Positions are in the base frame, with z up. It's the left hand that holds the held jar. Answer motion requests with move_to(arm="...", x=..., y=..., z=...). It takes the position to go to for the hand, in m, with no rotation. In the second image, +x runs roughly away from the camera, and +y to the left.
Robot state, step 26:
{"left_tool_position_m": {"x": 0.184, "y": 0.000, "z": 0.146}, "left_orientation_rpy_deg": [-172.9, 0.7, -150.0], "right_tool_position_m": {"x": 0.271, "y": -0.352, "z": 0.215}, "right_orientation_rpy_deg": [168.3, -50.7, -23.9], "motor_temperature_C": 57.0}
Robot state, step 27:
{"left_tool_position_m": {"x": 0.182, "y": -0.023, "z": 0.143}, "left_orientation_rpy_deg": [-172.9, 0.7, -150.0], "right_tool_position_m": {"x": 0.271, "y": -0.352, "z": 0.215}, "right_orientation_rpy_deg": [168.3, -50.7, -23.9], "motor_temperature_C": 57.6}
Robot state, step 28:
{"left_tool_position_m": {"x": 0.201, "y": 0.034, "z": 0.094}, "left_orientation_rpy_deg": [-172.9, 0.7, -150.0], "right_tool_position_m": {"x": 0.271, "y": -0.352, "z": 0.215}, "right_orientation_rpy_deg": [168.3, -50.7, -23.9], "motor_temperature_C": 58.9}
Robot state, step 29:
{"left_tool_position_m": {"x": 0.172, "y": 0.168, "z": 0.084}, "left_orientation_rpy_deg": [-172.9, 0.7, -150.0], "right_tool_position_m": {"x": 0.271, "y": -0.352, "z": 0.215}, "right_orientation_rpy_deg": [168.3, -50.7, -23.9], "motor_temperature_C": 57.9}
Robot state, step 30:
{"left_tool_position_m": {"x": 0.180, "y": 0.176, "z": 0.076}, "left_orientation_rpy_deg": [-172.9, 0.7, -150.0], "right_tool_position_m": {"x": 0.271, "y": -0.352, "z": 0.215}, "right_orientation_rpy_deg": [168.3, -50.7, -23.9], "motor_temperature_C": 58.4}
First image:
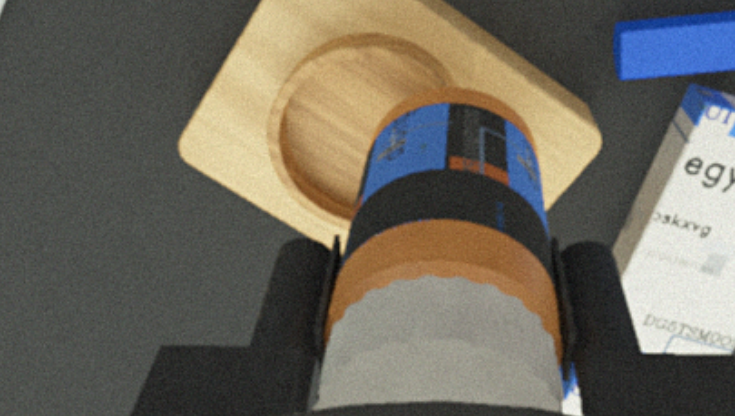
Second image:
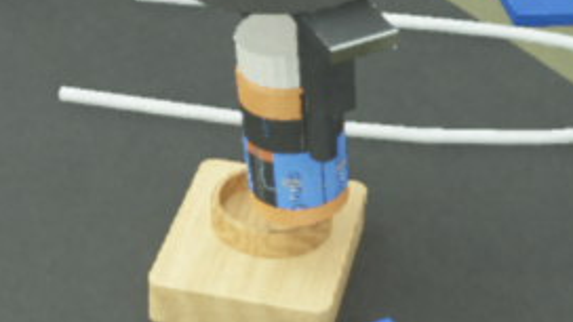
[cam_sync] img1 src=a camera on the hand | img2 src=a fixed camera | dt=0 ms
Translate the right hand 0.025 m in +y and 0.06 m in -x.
move_to(arm="right", x=0.211, y=-0.327, z=0.215)
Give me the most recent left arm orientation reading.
[-172.9, 0.7, -150.0]
